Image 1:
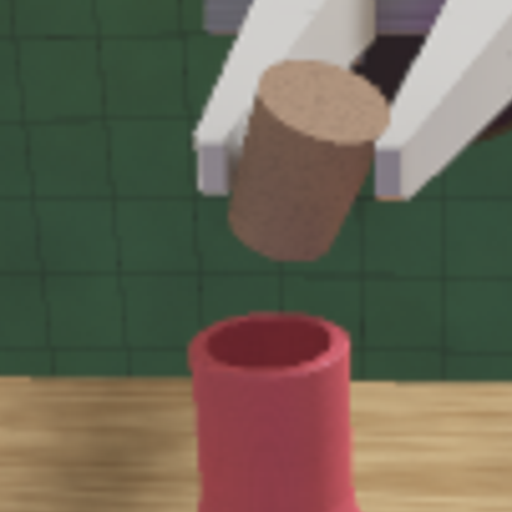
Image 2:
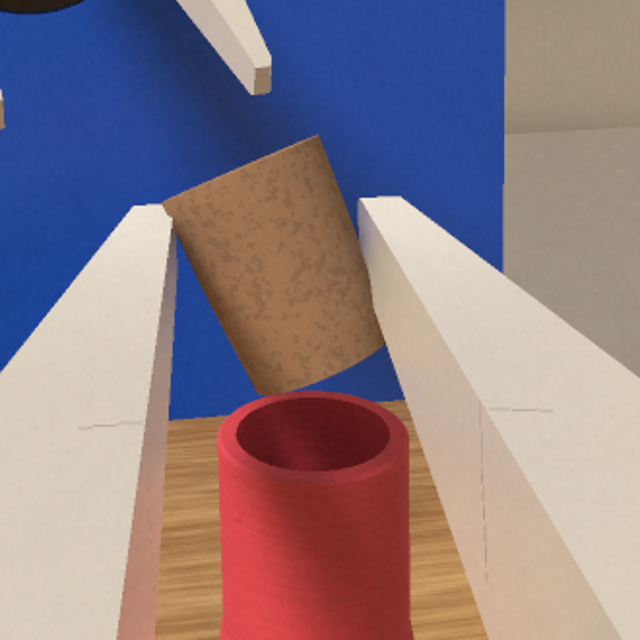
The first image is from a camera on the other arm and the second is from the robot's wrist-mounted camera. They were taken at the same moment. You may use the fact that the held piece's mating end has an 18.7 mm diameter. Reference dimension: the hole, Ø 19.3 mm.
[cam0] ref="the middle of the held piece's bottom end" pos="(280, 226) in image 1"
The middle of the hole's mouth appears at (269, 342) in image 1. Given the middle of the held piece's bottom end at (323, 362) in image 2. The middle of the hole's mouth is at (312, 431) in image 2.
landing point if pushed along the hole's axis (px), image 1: (284, 312)
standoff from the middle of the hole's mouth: 14.4 mm
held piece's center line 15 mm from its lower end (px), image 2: (270, 240)
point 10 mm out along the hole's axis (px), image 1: (265, 281)
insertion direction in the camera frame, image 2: [0.03, 0.99, 0.15]
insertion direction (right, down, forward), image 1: [0.06, 0.88, 0.46]
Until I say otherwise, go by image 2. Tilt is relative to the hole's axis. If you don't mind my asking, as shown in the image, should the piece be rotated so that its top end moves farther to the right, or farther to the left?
Its top end should move 23° farther to the right.
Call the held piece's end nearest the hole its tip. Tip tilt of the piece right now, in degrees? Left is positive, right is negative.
-23°
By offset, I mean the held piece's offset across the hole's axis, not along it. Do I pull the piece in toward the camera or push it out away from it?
Push it out away from the camera, 11.7 mm.
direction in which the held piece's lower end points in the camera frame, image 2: [0.39, 0.92, -0.08]
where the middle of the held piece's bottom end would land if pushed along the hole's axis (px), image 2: (325, 480)
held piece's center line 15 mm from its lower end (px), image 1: (307, 149)
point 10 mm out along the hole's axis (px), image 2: (311, 356)
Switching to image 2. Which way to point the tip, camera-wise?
Away from the camera.
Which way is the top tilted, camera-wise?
Away from the camera.
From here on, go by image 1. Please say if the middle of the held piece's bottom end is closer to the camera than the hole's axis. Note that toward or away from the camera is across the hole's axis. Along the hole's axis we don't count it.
no
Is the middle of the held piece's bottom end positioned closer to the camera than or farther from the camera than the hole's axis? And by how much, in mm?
11.5 mm farther
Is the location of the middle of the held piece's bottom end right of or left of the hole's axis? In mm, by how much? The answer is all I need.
2.6 mm right
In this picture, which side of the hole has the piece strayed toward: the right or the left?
It has strayed toward the right.
